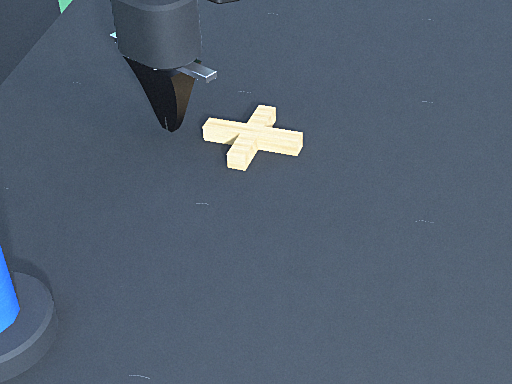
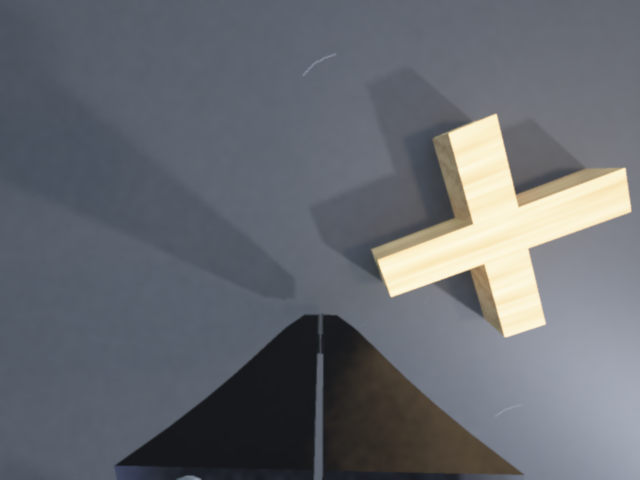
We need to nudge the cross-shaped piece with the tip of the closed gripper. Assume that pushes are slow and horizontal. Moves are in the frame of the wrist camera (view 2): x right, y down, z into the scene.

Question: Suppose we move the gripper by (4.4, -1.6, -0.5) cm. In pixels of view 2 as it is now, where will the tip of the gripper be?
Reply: (428, 285)

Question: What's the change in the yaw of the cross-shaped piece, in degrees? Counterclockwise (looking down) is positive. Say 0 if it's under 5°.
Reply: 0
